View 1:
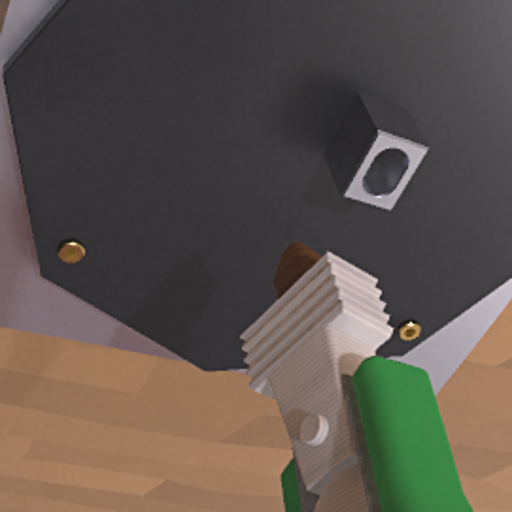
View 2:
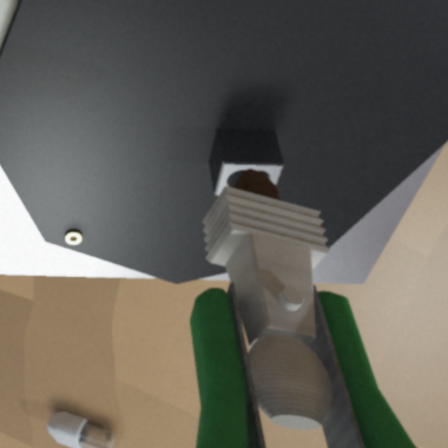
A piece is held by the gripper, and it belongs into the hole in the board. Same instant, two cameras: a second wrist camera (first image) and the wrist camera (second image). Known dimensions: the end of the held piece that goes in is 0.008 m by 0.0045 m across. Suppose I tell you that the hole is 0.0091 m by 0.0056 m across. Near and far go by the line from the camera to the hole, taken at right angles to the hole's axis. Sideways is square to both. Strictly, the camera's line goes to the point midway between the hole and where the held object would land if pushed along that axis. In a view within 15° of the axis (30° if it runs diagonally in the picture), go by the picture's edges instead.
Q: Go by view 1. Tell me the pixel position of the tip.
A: (293, 251)
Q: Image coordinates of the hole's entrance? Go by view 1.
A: (385, 173)
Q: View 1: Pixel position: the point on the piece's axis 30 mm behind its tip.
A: (336, 428)
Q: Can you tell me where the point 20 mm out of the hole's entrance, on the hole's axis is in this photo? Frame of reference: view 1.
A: (423, 256)
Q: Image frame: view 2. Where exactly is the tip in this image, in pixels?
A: (253, 174)
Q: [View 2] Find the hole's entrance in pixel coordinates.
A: (248, 181)
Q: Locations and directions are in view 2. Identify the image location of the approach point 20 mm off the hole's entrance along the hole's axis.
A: (263, 248)
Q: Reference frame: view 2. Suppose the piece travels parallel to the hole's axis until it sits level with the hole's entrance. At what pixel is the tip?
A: (239, 111)
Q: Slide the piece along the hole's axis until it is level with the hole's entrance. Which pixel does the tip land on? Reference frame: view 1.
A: (268, 173)
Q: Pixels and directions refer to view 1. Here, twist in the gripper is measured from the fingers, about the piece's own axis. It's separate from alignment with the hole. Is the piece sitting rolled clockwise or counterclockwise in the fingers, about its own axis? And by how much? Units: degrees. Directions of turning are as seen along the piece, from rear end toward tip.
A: Clockwise, 14.6°
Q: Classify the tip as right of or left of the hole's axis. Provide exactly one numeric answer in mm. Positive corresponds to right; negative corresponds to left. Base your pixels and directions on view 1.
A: -16.6
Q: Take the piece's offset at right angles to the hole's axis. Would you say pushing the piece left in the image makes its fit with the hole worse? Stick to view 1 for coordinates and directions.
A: Yes
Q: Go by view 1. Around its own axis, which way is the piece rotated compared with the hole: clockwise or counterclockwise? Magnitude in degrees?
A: Clockwise, 14.6°
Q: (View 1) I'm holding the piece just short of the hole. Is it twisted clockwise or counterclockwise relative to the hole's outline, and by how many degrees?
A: Clockwise, 14.6 degrees.
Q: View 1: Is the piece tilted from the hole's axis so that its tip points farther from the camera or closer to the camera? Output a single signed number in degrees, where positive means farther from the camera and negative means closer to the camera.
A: -1.6
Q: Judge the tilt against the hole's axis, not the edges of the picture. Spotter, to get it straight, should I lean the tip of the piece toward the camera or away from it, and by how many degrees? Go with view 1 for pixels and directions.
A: Away from the camera, 1.6°
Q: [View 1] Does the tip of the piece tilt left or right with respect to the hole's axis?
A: Right
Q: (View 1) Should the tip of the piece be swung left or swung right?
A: It should be swung left.
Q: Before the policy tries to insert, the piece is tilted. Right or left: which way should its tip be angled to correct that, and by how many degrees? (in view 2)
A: Left, 2.1 degrees
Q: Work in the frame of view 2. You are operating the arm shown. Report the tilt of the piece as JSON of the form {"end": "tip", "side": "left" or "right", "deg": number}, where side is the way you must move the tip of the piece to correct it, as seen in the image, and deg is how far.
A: {"end": "tip", "side": "left", "deg": 2.1}
